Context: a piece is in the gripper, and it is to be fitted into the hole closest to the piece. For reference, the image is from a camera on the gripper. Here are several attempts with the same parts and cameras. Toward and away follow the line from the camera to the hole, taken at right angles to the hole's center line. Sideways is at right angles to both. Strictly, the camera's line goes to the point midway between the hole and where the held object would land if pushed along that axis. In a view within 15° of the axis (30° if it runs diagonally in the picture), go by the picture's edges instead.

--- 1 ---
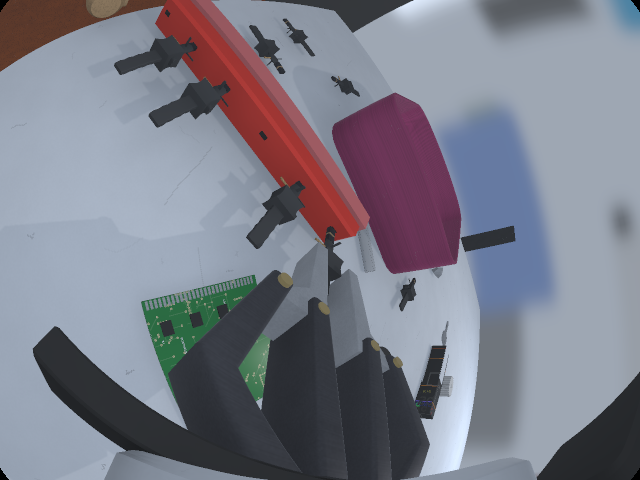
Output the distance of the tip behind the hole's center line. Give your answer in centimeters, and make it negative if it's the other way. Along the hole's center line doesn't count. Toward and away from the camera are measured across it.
-0.07
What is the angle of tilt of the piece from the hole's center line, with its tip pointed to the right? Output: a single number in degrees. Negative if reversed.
-14
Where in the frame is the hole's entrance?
(332, 230)

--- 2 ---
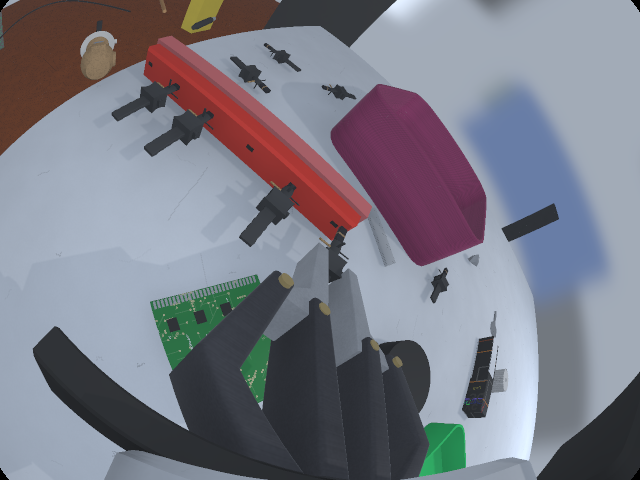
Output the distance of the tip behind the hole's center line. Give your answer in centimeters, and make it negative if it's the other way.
-0.33
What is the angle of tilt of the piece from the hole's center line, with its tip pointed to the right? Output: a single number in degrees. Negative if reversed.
-3
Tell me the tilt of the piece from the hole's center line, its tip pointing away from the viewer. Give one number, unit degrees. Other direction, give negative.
-3
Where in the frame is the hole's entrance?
(334, 224)

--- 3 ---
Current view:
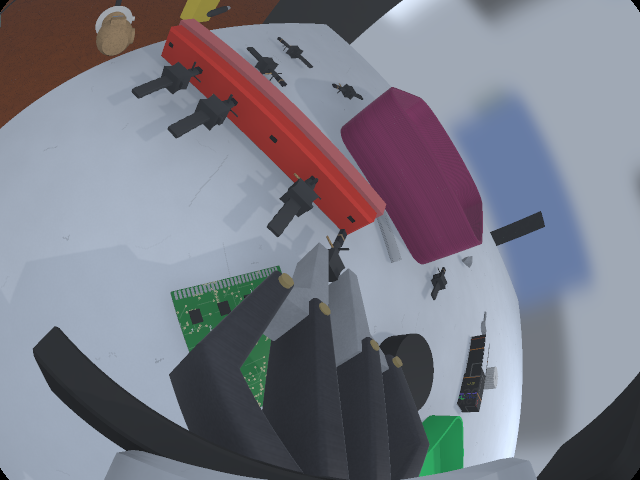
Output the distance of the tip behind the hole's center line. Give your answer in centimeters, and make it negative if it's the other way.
0.16
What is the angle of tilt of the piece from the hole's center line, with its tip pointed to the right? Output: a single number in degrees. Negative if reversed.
0
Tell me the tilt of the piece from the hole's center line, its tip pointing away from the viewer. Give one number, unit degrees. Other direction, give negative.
0
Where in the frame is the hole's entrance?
(351, 219)

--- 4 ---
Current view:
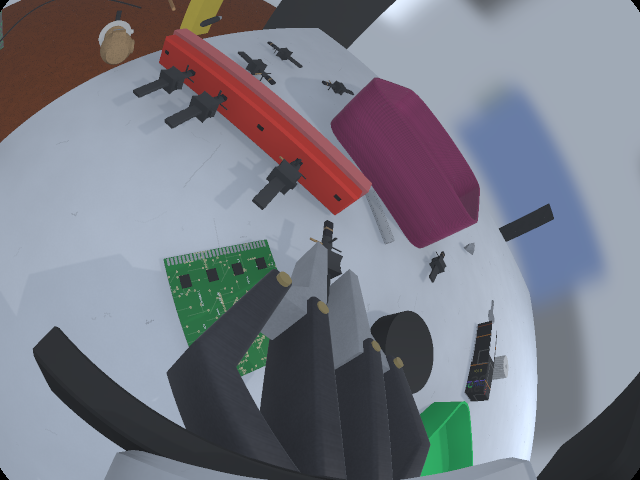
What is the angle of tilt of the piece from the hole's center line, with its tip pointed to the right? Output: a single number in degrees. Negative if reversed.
-19
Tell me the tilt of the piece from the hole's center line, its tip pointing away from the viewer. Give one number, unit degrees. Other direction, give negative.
-4
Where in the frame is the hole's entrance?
(337, 197)

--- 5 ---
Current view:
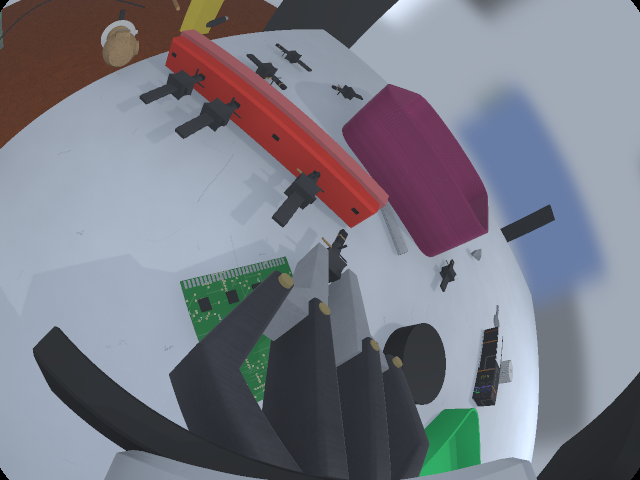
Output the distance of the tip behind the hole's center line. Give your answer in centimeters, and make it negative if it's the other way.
0.32
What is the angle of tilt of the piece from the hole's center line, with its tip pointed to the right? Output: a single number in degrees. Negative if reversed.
0
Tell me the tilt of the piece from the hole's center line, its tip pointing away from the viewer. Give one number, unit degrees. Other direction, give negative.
0
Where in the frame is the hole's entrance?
(355, 211)

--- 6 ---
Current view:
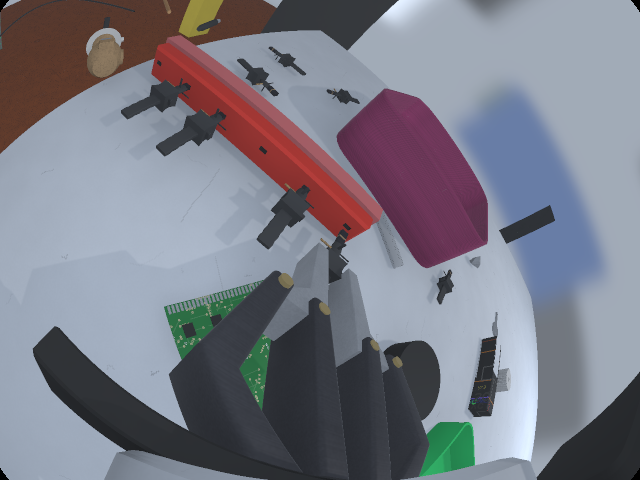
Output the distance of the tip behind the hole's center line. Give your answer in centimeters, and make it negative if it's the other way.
0.00
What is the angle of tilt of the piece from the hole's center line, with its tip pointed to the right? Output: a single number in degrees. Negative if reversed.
0
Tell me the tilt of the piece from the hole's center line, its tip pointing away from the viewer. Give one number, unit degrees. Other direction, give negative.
0
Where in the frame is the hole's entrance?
(346, 226)

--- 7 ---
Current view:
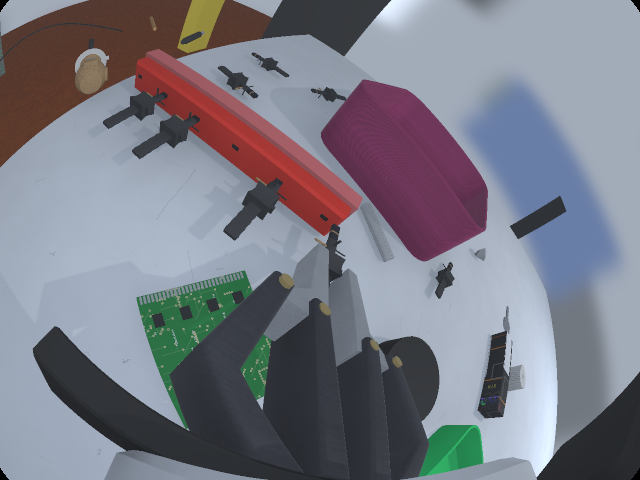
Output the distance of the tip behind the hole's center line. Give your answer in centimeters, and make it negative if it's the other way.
0.04
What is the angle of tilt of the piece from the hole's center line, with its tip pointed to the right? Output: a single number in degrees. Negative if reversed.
-11
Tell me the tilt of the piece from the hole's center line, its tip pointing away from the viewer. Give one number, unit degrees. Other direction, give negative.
-3
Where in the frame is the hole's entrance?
(323, 217)
